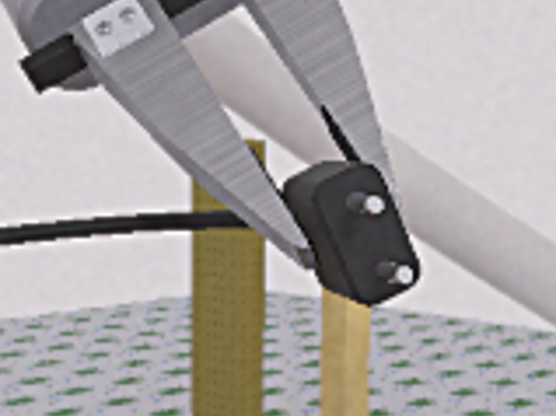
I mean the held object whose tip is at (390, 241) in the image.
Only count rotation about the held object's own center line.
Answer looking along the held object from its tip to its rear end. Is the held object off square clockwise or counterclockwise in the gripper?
Clockwise
